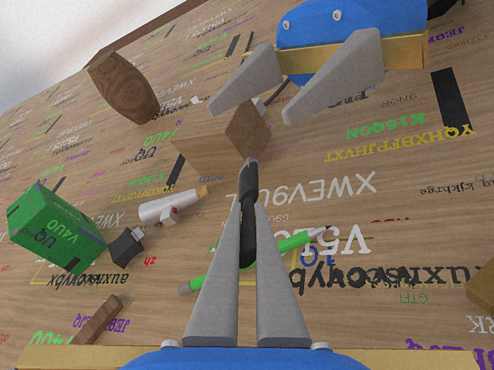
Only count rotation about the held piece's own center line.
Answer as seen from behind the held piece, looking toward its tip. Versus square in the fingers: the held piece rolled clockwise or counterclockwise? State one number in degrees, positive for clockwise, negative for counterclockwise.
25

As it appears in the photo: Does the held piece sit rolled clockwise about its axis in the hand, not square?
yes

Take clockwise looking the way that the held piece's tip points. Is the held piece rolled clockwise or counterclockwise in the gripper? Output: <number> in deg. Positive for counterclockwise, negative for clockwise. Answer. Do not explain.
-25
